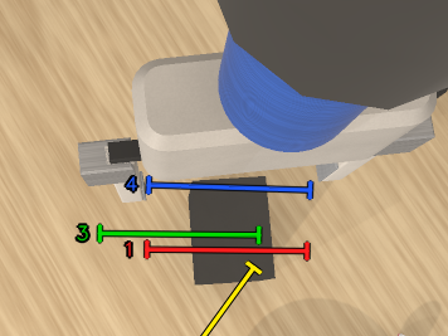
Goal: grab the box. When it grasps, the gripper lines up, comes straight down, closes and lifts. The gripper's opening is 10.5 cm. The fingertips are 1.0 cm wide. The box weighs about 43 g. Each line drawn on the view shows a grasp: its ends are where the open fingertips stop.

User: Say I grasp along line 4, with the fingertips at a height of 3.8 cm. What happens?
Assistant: It's held firmly, and lifts cleanly.
